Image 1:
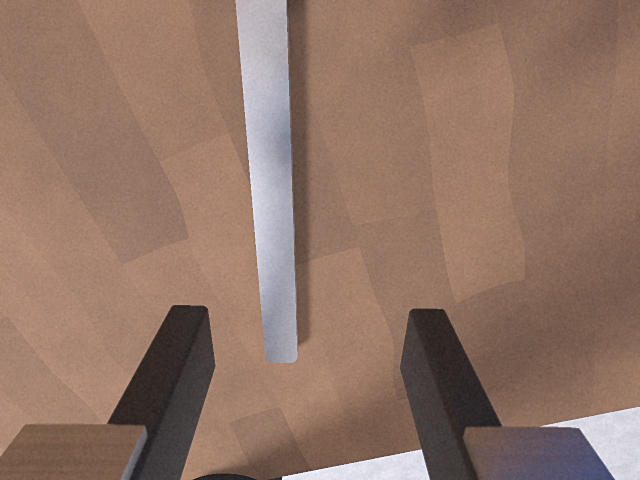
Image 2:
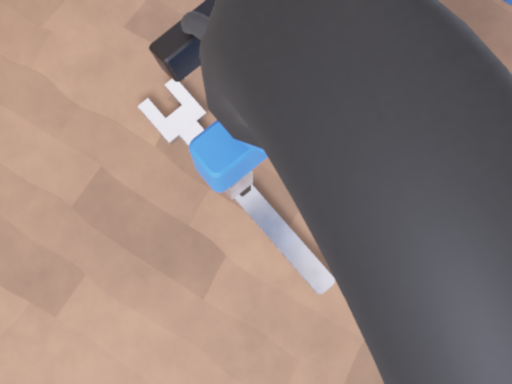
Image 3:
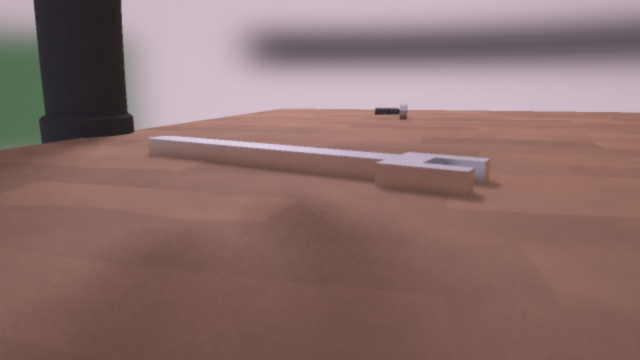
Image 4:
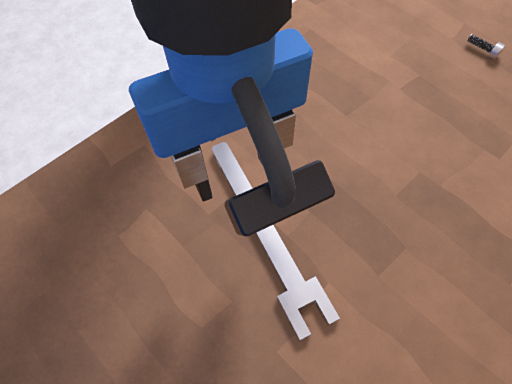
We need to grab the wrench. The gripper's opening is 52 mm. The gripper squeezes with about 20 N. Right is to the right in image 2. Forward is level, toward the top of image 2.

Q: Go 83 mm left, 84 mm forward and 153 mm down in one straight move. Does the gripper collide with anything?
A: Yes
